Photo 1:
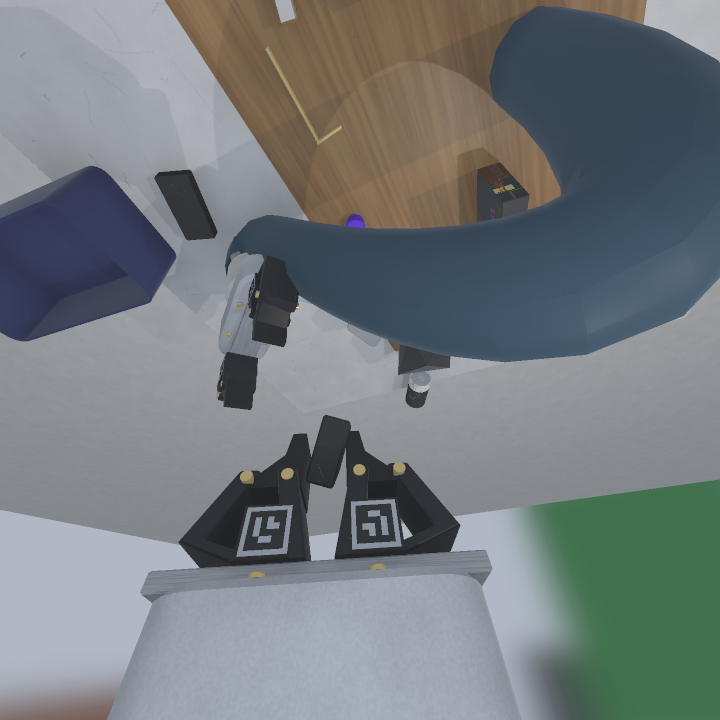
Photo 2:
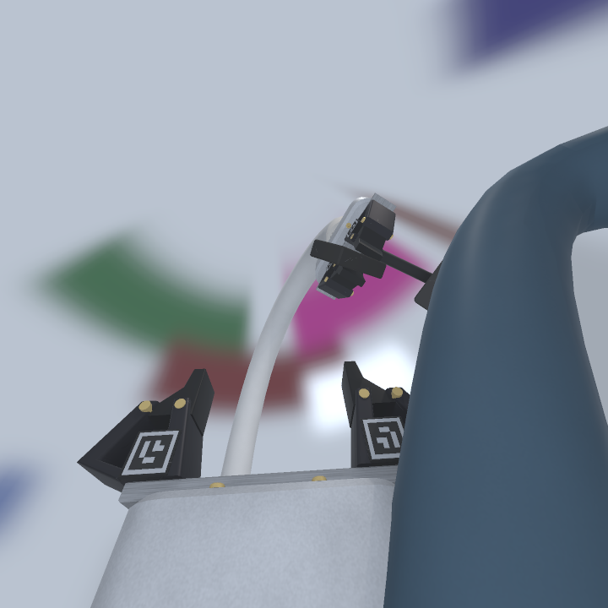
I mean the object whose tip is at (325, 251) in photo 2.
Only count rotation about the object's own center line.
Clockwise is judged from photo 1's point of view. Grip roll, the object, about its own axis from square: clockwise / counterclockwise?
Clockwise

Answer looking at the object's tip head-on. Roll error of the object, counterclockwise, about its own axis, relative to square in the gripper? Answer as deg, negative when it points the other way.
18

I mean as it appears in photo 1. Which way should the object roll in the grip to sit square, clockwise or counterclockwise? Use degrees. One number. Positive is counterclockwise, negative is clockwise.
18

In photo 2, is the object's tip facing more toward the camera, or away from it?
Toward
